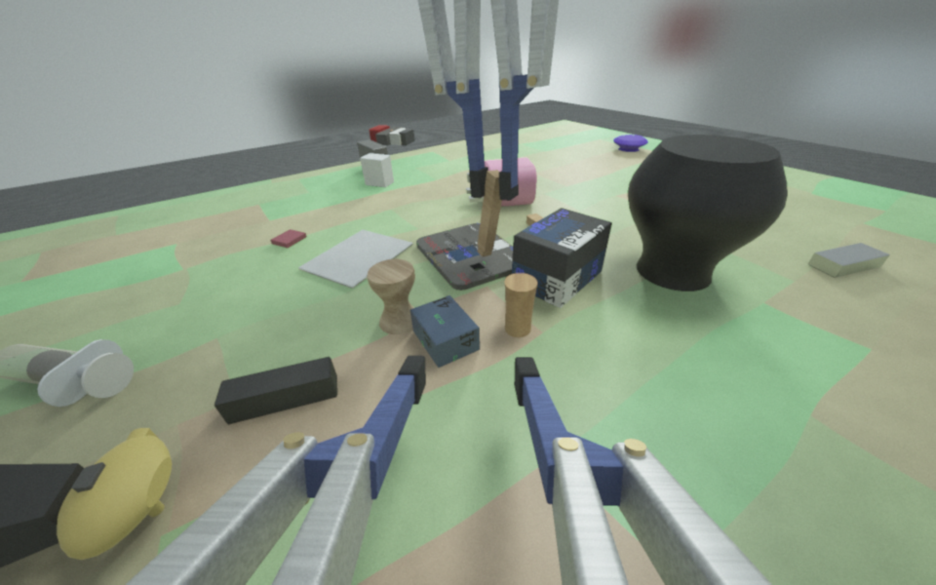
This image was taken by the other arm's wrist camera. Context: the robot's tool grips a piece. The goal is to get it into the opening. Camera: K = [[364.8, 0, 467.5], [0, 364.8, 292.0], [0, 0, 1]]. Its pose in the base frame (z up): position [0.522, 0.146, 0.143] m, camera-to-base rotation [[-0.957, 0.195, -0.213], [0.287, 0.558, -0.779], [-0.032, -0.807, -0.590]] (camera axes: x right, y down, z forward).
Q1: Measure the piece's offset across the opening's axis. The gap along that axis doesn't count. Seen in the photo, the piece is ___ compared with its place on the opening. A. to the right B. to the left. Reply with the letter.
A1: A
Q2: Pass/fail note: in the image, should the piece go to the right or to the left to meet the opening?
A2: To the left
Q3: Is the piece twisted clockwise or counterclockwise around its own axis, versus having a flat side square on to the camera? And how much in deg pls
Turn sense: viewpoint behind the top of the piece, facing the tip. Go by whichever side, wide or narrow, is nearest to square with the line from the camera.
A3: Hard to tell from this view: probably between 31 deg counterclockwise and 73 deg counterclockwise. I'd look again from closer, or from another side.
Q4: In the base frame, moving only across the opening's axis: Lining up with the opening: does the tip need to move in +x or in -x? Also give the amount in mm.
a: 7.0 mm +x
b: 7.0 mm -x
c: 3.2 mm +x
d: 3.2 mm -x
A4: a
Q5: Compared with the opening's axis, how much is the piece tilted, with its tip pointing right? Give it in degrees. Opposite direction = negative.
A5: -7
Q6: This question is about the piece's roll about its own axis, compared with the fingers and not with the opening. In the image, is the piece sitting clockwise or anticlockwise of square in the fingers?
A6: clockwise
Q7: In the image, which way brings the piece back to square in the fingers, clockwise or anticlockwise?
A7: anticlockwise
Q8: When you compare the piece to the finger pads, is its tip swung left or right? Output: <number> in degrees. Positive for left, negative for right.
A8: 14
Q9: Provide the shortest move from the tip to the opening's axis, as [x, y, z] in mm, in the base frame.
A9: [7.0, 5.2, 0.0]
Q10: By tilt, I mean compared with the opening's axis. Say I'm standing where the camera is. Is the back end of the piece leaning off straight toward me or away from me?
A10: Toward
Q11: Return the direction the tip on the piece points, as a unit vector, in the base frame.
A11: [0.10, -0.11, -0.99]
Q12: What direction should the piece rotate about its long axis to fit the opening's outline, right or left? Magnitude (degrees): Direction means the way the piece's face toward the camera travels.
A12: Hard to tell from this view: probably between 12 deg left and 30 deg right. A closer look or another angle would help.
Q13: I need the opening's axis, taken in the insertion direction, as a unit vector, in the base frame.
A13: [0.00, 0.00, -1.00]
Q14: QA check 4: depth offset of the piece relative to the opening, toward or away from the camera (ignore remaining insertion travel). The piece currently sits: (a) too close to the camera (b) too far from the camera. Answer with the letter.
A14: b
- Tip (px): (484, 253)
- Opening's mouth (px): (477, 266)
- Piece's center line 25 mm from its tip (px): (489, 222)
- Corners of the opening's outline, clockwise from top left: (469, 265), (479, 262), (485, 267), (475, 271)
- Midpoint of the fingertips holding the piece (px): (494, 196)
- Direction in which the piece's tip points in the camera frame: [-0.10, 0.75, 0.65]
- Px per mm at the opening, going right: 1.4
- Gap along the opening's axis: 6.5 mm
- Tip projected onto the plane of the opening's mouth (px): (484, 261)
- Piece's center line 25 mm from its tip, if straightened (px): (484, 221)
